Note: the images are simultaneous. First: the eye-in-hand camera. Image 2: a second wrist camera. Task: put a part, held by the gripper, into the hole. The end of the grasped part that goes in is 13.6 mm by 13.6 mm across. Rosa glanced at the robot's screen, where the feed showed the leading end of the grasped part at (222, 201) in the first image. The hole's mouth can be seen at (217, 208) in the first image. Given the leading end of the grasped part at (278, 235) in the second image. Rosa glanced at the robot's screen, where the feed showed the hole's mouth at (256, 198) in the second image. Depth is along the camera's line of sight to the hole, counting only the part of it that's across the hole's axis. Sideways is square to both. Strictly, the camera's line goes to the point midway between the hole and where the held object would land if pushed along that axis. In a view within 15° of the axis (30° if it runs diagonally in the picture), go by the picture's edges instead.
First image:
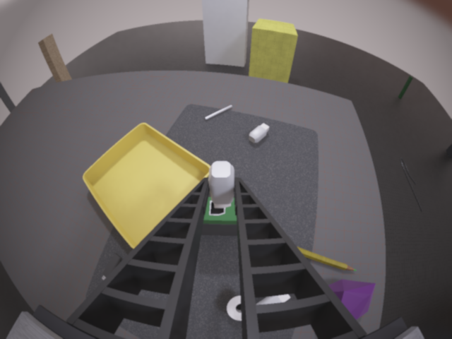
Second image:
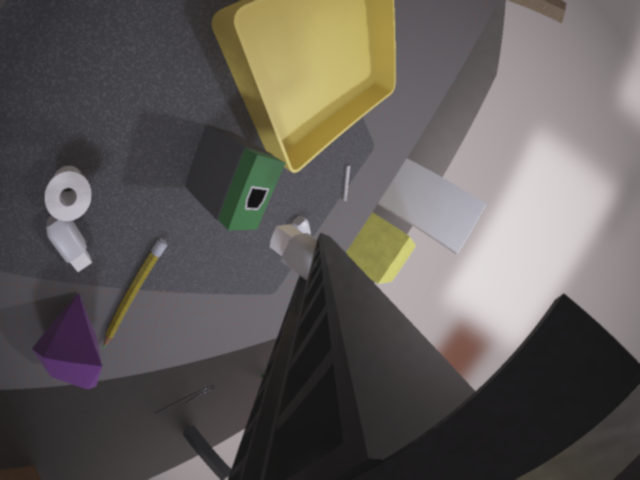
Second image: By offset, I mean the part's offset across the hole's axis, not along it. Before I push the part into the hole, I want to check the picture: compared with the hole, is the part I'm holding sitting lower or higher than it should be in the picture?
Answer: lower
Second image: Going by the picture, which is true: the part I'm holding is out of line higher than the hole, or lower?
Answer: lower
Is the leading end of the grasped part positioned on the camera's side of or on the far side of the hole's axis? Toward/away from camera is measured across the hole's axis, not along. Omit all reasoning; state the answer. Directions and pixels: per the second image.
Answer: camera's side
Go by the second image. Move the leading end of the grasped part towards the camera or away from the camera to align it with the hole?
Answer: away
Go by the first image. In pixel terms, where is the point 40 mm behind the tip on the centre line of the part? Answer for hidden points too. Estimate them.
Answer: (221, 172)
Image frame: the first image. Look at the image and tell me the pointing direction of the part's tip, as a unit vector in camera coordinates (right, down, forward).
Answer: [0.00, 0.65, 0.76]
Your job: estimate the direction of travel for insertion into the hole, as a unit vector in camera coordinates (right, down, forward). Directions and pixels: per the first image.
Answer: [0.00, 0.56, 0.83]
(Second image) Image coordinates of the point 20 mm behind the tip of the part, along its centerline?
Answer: (306, 255)
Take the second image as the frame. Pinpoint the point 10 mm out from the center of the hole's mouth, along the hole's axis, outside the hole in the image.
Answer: (265, 206)
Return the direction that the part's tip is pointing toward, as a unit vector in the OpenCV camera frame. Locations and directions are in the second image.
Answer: [-0.79, -0.52, 0.32]
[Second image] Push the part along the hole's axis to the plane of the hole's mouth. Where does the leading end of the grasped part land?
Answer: (245, 207)
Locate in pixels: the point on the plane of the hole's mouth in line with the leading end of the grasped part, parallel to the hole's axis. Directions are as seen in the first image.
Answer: (223, 213)
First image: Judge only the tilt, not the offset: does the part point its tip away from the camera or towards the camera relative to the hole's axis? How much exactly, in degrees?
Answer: towards, 6°
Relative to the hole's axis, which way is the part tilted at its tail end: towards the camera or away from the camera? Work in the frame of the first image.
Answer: away
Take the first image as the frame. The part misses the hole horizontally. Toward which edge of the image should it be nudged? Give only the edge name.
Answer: left
